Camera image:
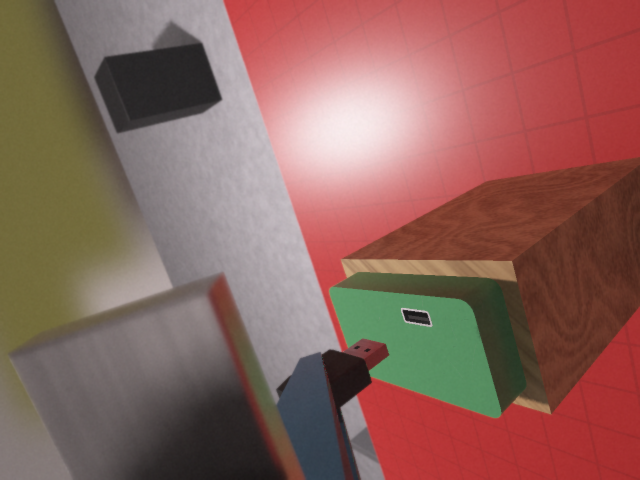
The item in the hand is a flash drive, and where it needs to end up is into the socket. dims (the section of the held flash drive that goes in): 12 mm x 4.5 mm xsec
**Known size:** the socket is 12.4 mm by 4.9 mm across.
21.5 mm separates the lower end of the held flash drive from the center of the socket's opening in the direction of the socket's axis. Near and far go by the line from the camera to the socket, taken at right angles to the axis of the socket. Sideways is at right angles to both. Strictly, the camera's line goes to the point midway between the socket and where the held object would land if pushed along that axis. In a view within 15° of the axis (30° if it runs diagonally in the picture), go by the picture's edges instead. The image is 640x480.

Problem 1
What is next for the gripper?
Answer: It's lined up and straight, so slide it straight in.
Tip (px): (375, 346)
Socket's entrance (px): (416, 317)
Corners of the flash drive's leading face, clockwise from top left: (362, 337), (386, 343), (390, 355), (366, 349)
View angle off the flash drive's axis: 58°
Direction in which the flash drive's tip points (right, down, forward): [0.76, -0.37, 0.54]
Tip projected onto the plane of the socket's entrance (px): (416, 317)
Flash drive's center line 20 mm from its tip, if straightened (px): (332, 377)
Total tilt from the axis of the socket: 0°
